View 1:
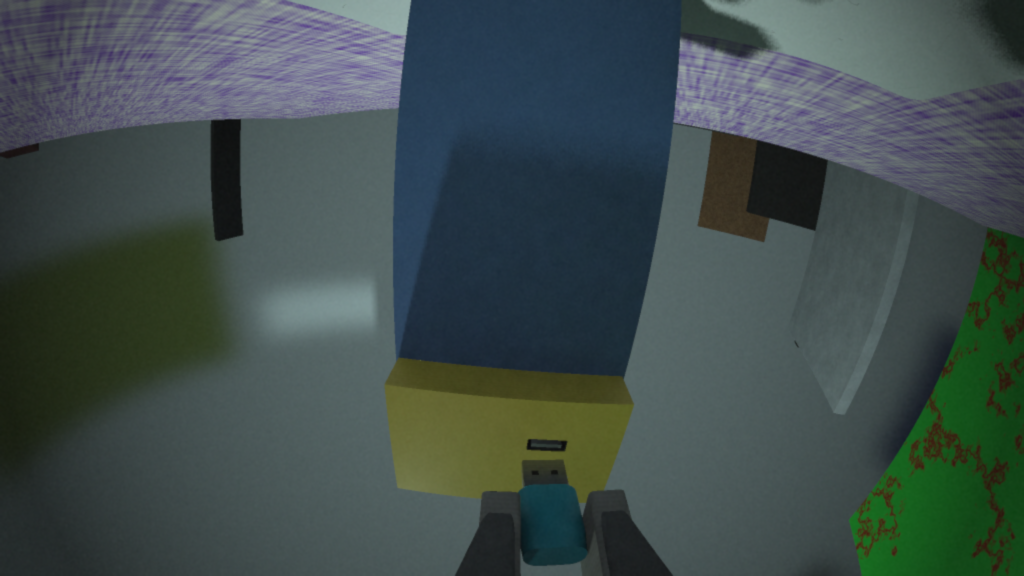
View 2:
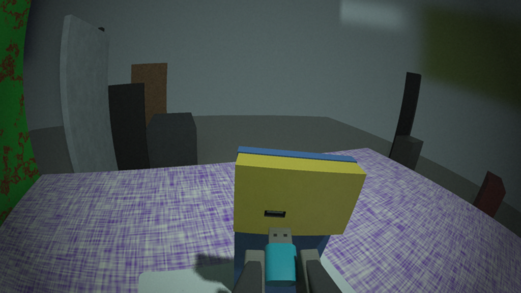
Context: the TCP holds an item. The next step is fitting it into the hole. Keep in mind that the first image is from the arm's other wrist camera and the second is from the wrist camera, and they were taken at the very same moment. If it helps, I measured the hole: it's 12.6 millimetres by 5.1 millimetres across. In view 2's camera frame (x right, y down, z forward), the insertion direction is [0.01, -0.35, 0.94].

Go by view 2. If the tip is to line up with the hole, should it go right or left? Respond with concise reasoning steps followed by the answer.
Tip at [279, 229], hole at [274, 214]
Gap along the axis ≈ 10.9 mm
Pushed straight in, it lands at [278, 217]
Its miss has a component of 3.1 px right
Scale that way ≈ 1.7 px/mm
Offset = 3.1 / 1.7 = 1.8 mm
So: left

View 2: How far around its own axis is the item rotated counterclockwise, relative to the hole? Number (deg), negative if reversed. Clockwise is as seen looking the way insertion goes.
3

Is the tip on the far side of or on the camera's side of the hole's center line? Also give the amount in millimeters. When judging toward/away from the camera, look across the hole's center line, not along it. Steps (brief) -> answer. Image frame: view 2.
View 2: tip at [279, 229], hole at [274, 214]
View 1: tip at [542, 465], hole at [546, 445]
Let g be the gap along the axis, d the offset away from view 2's camera, and s the offset to the right in view 2
s ≈ 1.8 mm
In view 2 it looks 9.1 mm out along the axis: 0.65 g + 0.76 d - 0.01 s = 9.1
In view 1 it looks 5.7 mm out along the axis: 0.7 g - 0.71 d = 5.7
Solving: g = 10.9 mm, d = 2.7 mm
So: far side, 2.7 mm

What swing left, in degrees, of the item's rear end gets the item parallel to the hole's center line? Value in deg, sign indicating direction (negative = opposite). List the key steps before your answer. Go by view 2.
Tip at [279, 229]
30 mm back along its center line: [280, 278]
If it were straight, that would be at [283, 275]
The difference has a component of 3.2 px left
At about 2.28 px/mm, that's 3.2 / 2.28 = 1.4 mm
Its rear end leans asin(1.4 / 30) = 3° that way, so its tip points right
So: -3

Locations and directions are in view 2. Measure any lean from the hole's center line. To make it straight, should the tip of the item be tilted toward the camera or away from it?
The tip should be tilted 5° away from the camera.

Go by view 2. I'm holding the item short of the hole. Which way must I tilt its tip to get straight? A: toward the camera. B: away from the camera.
B
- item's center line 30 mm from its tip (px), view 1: [554, 547]
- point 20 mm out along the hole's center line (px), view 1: [551, 494]
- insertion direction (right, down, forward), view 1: [0.01, -0.35, 0.94]
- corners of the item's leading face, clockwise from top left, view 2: [268, 226], [290, 227], [289, 232], [268, 231]
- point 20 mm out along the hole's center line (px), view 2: [276, 238]
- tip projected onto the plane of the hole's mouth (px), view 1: [540, 440]

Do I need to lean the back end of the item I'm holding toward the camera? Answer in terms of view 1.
No.
